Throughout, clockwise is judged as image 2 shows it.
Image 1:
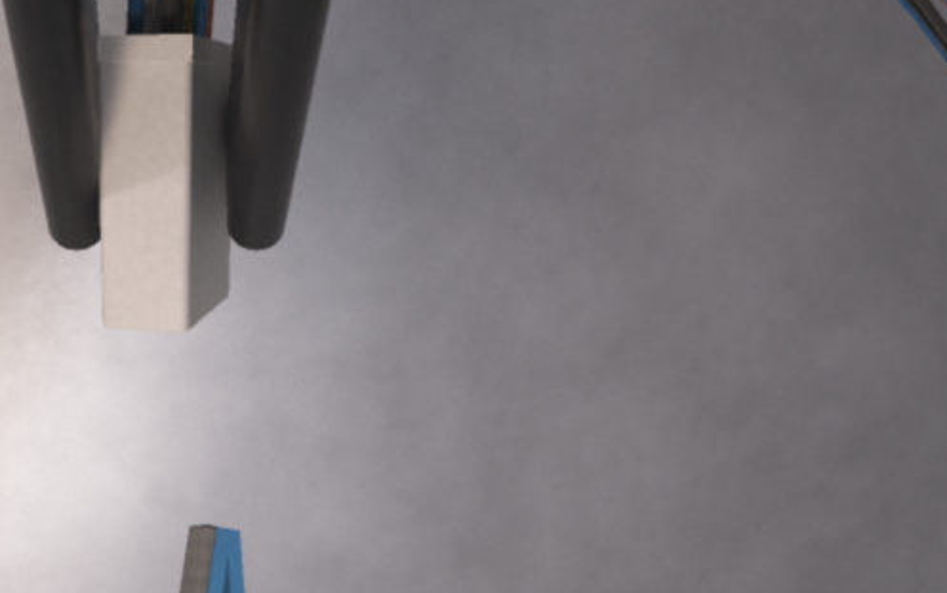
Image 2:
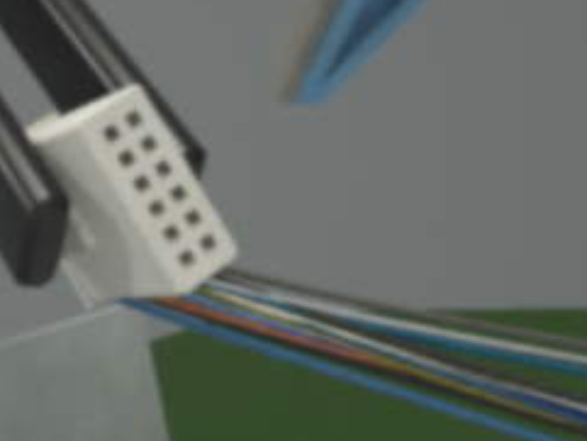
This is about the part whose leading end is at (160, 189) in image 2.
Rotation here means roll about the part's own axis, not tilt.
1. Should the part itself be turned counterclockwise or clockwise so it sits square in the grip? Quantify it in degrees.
14° clockwise
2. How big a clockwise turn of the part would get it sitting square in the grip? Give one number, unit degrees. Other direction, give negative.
14
